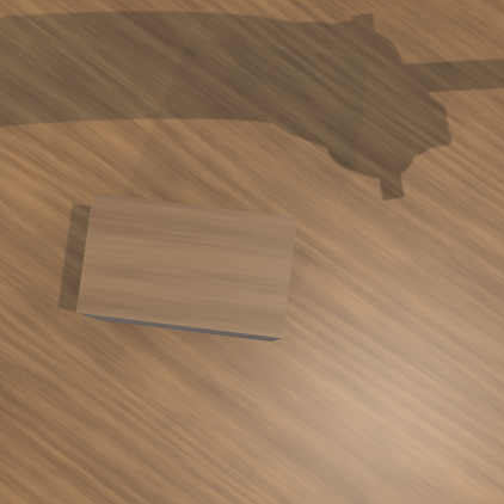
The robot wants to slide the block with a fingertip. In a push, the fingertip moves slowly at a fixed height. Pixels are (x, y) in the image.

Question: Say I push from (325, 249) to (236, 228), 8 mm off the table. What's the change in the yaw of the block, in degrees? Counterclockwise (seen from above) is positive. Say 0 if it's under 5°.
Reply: 15
